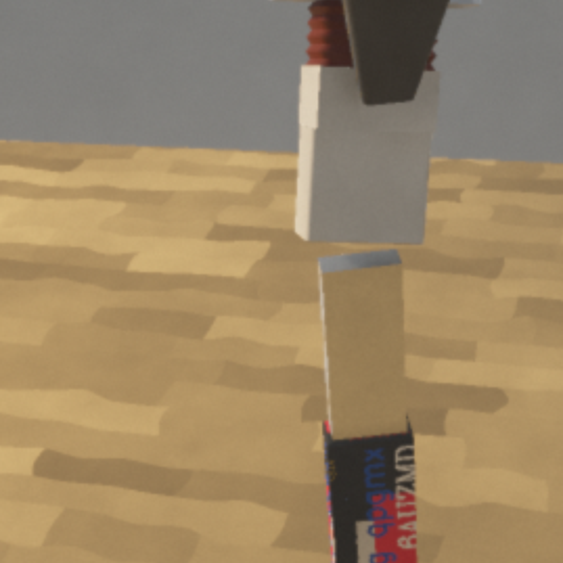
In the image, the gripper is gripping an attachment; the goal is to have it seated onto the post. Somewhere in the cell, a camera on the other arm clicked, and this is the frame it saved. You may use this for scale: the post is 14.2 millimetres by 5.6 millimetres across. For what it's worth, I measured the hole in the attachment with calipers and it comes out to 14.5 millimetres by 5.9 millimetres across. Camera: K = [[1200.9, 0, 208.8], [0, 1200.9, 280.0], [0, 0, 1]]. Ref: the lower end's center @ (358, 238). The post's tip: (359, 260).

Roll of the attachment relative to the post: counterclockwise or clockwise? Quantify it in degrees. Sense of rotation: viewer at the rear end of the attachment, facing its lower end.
counterclockwise, 4°
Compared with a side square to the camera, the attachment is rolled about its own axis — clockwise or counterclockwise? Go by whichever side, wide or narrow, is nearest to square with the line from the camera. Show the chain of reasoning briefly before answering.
Across its lower end, its midline runs from (299, 237) to (415, 240)
Square to the camera, that would run from (299, 235) to (417, 242)
So it's rolled about 13° counterclockwise
Answer: counterclockwise
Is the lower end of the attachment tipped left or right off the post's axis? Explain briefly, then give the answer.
Lower end at (358, 238)
20 mm back along its center line: (365, 123)
If it were straight, that would be at (353, 133)
The difference has a component of 12.9 px right
At about 5.95 px/mm, that's 12.9 / 5.95 = 2.2 mm
Its rear end leans asin(2.2 / 20) = 6° that way, so its lower end points left
Answer: left
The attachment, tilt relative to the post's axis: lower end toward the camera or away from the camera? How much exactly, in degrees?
toward, 21°
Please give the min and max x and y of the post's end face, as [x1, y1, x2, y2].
[317, 248, 402, 273]
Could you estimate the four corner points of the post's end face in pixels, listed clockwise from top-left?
(317, 257), (396, 248), (402, 263), (321, 273)
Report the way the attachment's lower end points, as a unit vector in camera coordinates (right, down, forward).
[-0.04, 0.98, 0.18]
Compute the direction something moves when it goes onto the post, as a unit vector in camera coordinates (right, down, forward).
[0.10, 0.86, 0.50]
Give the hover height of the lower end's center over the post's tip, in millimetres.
4.5 mm
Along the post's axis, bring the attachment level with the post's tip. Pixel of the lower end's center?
(359, 260)
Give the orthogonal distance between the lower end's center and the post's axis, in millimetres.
0.1 mm
